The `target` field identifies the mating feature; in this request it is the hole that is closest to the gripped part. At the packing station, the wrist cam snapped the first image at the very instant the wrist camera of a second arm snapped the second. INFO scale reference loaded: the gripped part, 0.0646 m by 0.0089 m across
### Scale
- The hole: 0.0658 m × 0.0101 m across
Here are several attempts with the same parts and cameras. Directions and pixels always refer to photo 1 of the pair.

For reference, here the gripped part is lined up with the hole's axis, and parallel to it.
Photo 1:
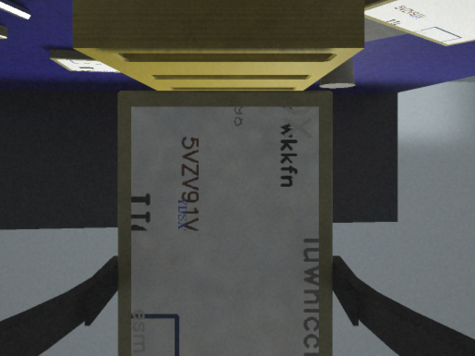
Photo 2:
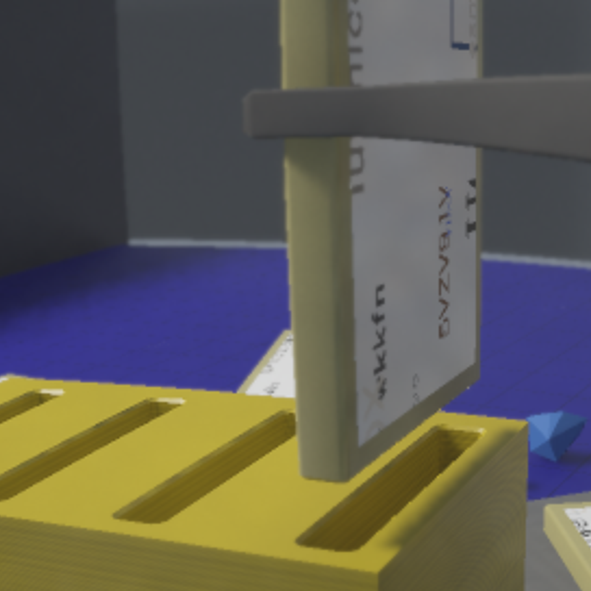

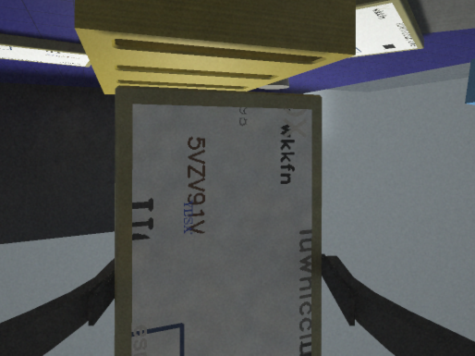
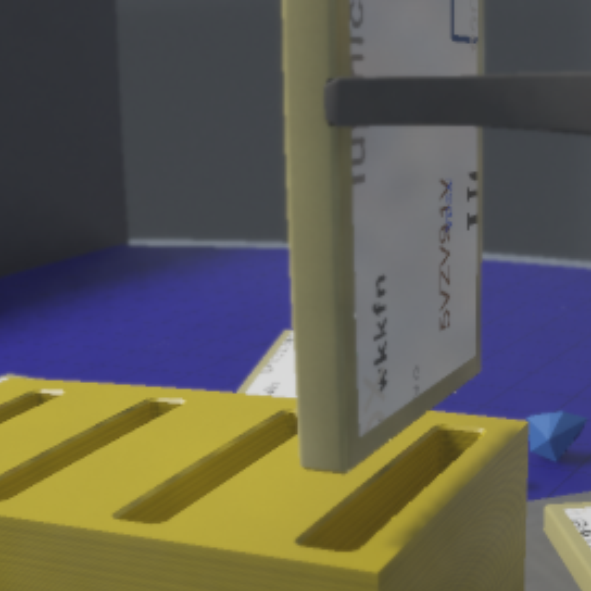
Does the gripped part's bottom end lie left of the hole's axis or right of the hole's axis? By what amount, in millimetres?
0 mm

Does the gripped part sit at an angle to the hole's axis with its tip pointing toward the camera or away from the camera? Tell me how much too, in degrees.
0°

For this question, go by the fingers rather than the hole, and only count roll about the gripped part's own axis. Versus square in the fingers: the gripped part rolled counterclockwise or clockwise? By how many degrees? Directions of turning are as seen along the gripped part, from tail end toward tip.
clockwise, 20°

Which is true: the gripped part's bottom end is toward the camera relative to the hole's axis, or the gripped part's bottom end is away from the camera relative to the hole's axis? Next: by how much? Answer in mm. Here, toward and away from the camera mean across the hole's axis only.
0 mm
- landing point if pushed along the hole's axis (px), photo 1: [226, 53]

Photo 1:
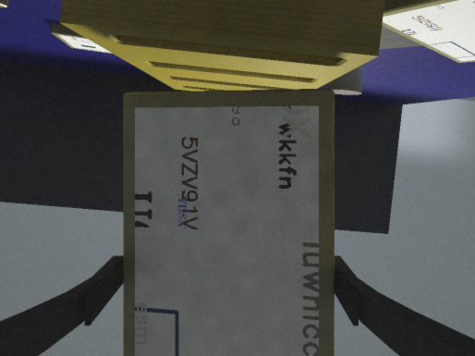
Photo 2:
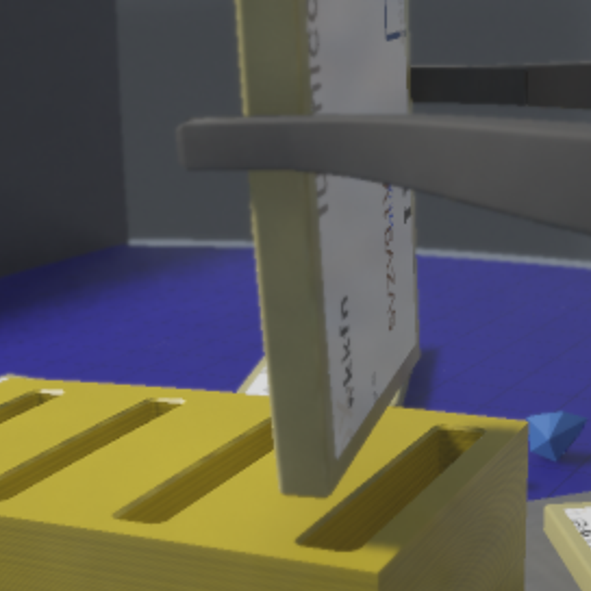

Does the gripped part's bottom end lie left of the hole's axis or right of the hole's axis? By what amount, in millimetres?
right, 1 mm

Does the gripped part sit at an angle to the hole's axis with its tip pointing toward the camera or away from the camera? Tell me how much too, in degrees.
away, 1°

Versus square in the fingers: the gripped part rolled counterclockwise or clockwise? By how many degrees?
counterclockwise, 9°

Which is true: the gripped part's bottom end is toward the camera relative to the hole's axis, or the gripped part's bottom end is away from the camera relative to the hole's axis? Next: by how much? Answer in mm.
away, 8 mm
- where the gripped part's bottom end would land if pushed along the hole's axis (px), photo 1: [229, 57]
